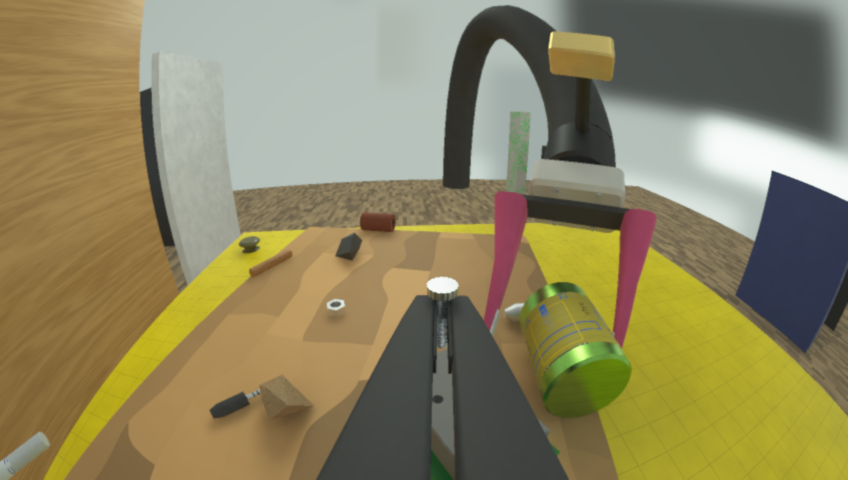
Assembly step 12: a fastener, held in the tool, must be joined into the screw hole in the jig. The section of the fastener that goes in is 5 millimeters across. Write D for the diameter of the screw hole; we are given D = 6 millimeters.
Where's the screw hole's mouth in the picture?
[437, 399]
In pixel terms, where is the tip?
[441, 345]
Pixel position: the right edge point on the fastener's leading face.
[446, 345]
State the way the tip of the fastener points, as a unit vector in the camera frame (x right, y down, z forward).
[0.00, 0.93, 0.38]
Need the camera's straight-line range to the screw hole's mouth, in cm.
17.1 cm
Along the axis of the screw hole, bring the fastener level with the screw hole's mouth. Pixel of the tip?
[438, 406]
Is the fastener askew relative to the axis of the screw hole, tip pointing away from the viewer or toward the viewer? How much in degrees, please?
Toward, 1°
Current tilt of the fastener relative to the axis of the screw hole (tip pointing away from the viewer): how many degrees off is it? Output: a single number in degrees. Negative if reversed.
-1
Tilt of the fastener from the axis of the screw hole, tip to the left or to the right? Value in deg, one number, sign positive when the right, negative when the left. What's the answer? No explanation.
0
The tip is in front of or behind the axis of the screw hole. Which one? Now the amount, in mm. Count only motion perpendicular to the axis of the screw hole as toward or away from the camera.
In front, 5.1 mm
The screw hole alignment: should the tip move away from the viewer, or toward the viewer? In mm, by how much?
Away, 5.1 mm
